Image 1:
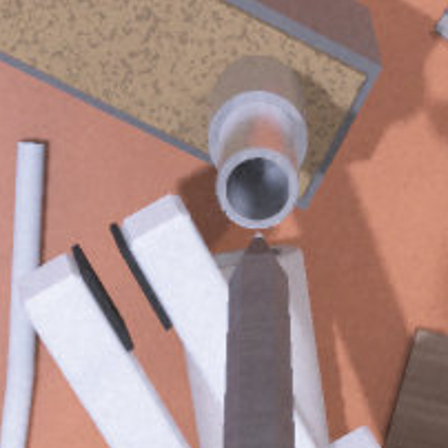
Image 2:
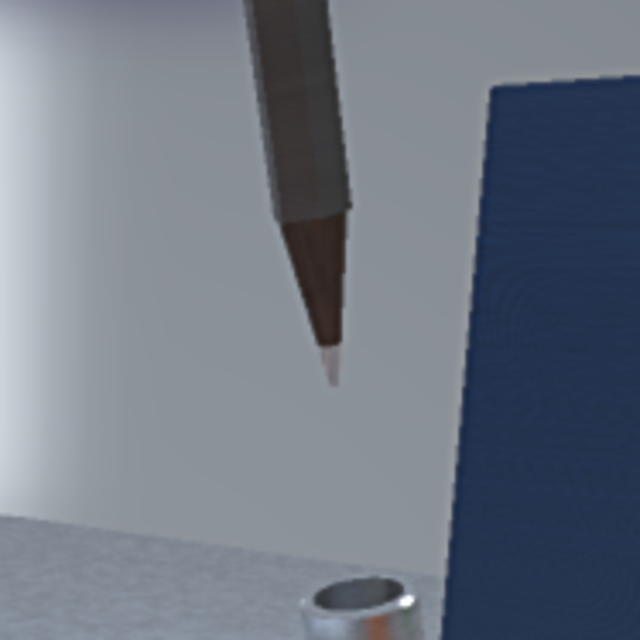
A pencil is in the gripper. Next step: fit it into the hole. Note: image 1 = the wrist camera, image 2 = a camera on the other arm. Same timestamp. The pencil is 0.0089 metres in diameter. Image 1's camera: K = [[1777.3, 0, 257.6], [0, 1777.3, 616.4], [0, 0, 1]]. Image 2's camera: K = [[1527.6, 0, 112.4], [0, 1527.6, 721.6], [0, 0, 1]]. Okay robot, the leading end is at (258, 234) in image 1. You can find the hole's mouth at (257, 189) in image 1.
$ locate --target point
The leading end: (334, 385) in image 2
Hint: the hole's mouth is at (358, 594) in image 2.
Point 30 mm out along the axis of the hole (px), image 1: (257, 251)
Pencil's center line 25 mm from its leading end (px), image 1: (258, 294)
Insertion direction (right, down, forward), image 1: [0.00, -0.53, 0.85]
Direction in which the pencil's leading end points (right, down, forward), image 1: [0.00, -0.53, 0.85]
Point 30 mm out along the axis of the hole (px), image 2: (325, 343)
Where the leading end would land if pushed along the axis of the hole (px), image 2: (361, 591)
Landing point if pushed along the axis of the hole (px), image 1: (258, 184)
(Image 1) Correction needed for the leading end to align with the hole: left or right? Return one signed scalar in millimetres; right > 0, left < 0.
-0.1
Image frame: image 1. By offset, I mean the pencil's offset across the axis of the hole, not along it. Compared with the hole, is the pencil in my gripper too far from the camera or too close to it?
It's too close to the camera.
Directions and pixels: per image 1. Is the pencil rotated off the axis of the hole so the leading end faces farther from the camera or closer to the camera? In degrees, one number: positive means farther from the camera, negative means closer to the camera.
0
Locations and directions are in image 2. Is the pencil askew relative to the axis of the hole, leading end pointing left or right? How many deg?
0°
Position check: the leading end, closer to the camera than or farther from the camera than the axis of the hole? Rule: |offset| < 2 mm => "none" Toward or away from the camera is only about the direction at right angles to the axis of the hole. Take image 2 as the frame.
none
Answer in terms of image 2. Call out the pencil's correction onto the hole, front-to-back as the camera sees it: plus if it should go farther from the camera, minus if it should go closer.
-0.8 mm
